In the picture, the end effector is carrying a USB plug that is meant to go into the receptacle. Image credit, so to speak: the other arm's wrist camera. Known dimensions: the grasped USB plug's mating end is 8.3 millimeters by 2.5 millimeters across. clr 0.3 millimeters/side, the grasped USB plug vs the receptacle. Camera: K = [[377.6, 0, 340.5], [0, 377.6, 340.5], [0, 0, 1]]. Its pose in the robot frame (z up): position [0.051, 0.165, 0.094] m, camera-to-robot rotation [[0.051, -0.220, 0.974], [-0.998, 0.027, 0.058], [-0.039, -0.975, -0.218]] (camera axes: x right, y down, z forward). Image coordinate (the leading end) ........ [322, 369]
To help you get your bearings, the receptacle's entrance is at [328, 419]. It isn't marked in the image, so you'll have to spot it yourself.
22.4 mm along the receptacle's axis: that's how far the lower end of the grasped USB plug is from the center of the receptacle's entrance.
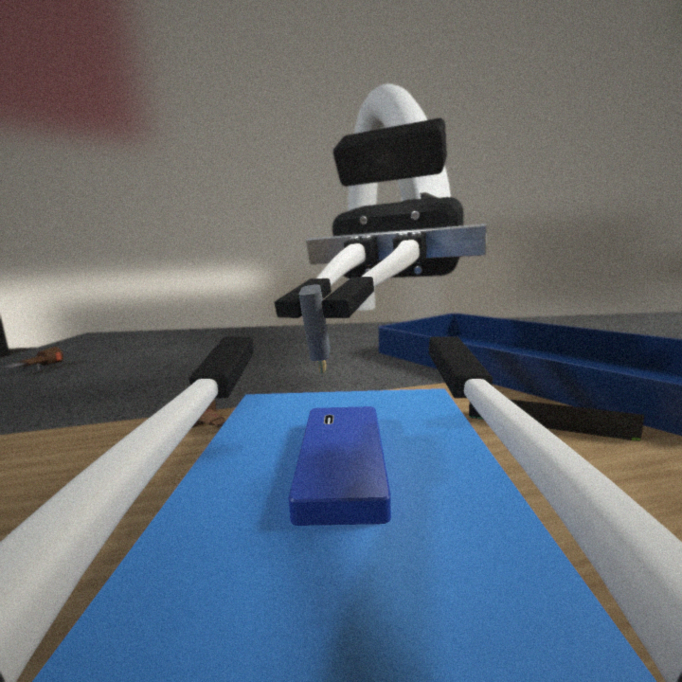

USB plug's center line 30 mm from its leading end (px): [311, 299]
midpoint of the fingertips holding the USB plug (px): [310, 309]
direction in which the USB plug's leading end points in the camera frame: [0.13, 0.91, 0.39]
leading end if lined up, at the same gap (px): [326, 368]
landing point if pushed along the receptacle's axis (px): [325, 419]
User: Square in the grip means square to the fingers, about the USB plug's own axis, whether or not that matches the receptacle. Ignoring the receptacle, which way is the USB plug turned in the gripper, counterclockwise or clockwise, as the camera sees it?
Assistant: It's turned counterclockwise in the gripper.
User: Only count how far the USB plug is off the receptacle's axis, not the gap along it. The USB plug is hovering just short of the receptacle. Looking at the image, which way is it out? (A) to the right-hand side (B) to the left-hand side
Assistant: B
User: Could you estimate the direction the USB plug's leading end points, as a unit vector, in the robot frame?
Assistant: [0.18, -0.08, -0.98]
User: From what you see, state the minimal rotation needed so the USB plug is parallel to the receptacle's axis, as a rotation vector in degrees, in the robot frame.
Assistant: [5, 11, 0]
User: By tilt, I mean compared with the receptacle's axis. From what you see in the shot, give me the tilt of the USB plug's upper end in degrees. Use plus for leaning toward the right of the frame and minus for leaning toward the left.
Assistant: -5.7°
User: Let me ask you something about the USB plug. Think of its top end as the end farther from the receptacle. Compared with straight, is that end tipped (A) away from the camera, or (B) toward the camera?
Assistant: B
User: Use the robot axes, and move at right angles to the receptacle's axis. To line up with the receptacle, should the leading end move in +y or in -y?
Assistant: -y
